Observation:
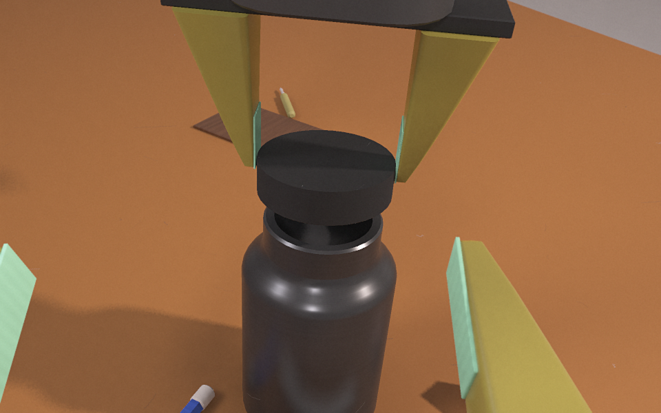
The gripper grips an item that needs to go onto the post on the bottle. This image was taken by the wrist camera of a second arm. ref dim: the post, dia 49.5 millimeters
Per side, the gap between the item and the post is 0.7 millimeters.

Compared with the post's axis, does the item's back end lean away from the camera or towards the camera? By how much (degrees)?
3.0° away
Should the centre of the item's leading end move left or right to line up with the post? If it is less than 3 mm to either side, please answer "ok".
ok
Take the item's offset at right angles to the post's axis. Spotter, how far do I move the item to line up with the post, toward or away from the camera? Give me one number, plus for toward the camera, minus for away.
+1.3 mm
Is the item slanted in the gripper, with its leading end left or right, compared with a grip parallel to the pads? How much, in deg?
0.9° right
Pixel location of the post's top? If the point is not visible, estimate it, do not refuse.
[323, 215]
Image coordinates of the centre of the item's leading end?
[324, 190]
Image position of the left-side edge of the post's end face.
[266, 211]
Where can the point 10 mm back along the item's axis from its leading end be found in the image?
[326, 168]
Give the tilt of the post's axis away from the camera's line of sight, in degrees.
55.8
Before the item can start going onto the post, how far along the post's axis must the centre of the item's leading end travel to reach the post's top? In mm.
11.6 mm
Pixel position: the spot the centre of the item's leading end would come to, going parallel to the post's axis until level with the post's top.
[322, 213]
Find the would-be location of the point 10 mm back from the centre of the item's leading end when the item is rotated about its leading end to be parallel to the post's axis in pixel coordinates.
[326, 168]
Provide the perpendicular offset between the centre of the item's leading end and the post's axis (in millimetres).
1.3
